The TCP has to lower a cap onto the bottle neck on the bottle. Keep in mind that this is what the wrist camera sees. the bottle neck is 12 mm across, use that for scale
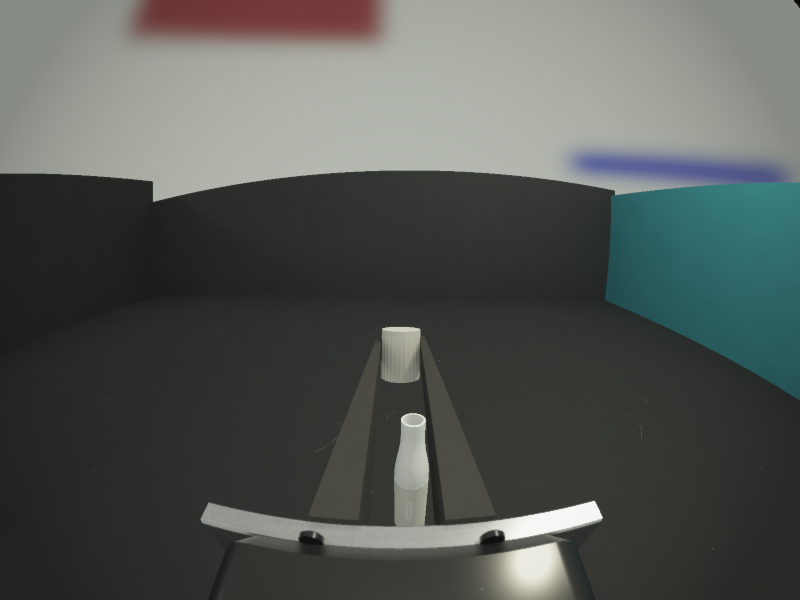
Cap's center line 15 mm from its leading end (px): (400, 345)
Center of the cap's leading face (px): (400, 377)
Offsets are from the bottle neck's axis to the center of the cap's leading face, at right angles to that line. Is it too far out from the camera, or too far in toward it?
Too far out from the camera, 2 mm.
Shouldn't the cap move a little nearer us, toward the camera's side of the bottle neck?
Yes
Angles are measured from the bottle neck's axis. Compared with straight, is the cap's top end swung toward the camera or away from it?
The top end is swung away from the camera.
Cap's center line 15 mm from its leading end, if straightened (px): (400, 347)
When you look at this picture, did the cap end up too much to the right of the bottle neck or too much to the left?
left
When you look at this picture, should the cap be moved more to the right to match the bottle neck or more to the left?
right
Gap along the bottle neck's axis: 22 mm
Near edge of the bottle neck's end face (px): (413, 426)
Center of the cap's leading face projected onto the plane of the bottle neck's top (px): (400, 417)
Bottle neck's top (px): (413, 419)
